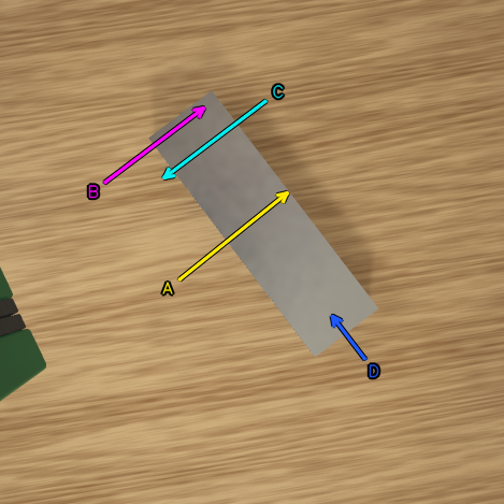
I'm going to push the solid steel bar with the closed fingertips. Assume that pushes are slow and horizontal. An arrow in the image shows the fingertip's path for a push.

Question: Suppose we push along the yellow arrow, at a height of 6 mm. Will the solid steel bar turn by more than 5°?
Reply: Yes.
